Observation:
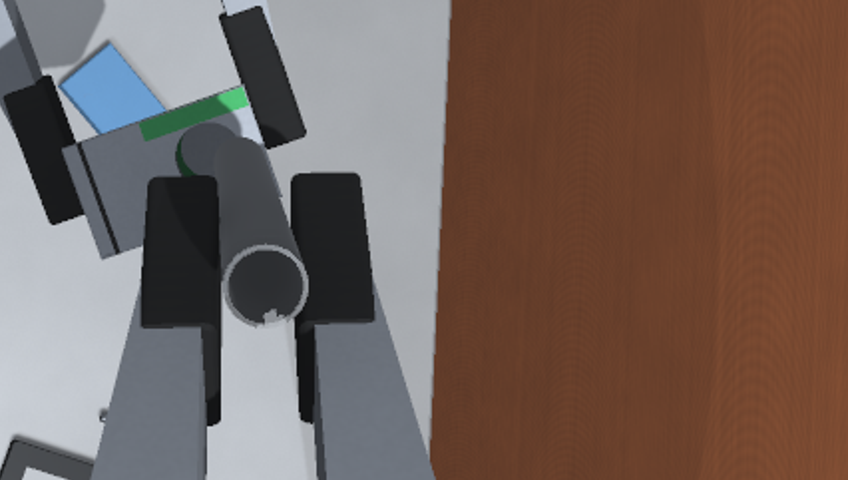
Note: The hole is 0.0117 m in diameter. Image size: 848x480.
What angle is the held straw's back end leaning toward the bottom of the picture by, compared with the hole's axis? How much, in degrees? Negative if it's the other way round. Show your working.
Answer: Leading end at x=239, y=162
50 mm back along its center line: x=251, y=217
If it were straight, that would be at x=244, y=186
The difference has a component of 31.8 px toward the bottom of the picture
At about 8.03 px/mm, that's 31.8 / 8.03 = 4.0 mm
Its back end leans asin(4.0 / 50) = 5° that way, so its leading end points toward the top of the picture
Answer: 5
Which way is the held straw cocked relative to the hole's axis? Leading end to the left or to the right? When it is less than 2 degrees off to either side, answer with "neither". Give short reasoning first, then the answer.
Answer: Leading end at x=239, y=162
50 mm back along its center line: x=251, y=217
If it were straight, that would be at x=244, y=186
The difference has a component of 7.4 px to the right
At about 8.06 px/mm, that's 7.4 / 8.06 = 0.9 mm
Its back end leans asin(0.9 / 50) = 1° that way, so its leading end points to the left
Answer: neither
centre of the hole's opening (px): x=209, y=156
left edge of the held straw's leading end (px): x=213, y=162
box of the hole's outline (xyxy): [175, 122, 242, 189]
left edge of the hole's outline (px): x=175, y=156
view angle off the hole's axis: 3 degrees
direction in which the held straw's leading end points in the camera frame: [-0.04, -0.16, 0.99]
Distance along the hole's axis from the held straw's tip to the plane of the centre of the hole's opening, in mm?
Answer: Hard to tell from nearly end-on: roughly 0 to 20 mm. A look from the side would settle it.
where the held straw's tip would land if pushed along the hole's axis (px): x=238, y=157
